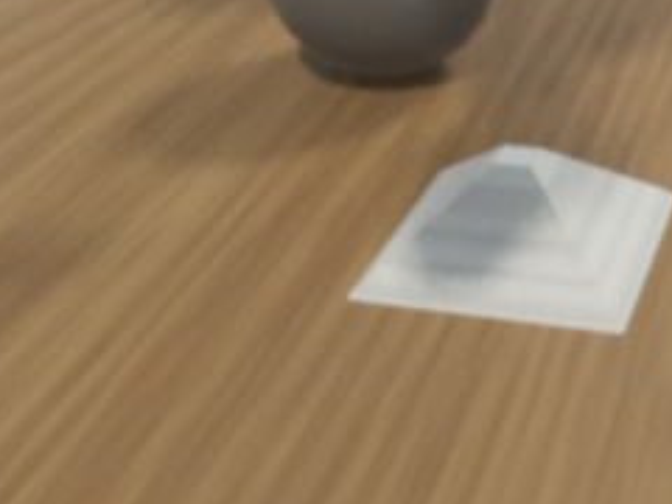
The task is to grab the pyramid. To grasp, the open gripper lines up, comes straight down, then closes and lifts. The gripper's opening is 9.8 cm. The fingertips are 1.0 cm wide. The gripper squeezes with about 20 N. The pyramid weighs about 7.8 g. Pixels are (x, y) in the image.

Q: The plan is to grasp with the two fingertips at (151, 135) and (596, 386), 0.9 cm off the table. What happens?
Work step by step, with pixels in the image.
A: Way in: clear.
Between the pads: nothing. They close 0.6 cm short of it.
Answer: The fingers miss it, and close on air.
